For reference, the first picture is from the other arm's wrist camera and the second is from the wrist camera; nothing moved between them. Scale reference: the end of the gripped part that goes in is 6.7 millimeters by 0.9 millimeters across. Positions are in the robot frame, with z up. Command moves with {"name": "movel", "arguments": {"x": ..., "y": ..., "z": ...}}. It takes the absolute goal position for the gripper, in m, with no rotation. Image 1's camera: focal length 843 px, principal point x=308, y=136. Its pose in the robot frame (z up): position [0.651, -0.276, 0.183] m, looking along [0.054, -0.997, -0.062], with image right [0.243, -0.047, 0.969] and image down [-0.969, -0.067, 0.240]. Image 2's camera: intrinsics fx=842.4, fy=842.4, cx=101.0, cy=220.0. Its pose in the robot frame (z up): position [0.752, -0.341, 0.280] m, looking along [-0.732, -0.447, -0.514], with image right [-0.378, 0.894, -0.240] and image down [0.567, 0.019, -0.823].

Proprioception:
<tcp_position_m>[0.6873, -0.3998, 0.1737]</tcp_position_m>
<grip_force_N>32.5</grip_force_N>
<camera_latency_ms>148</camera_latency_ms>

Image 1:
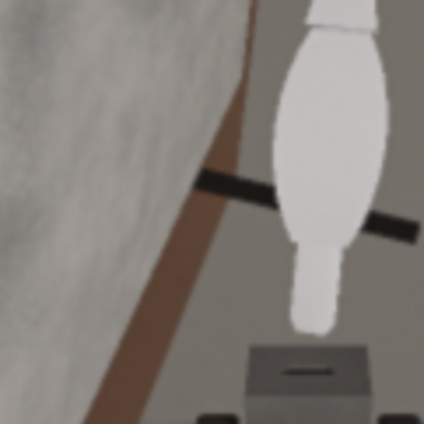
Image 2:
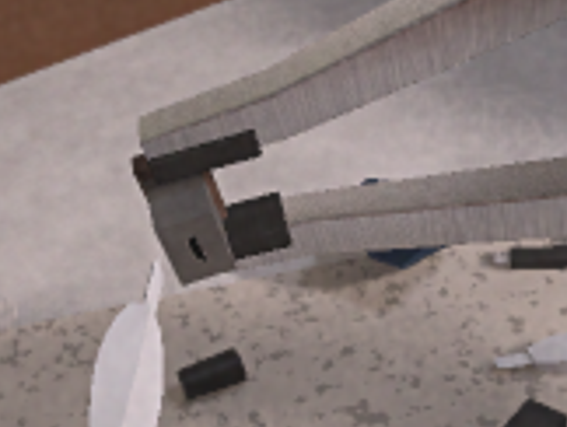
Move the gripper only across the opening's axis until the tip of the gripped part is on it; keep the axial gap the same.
{"name": "movel", "arguments": {"x": 0.6840, "y": -0.3926, "z": 0.1745}}
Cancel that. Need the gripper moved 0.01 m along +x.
{"name": "movel", "arguments": {"x": 0.6973, "y": -0.3998, "z": 0.1737}}
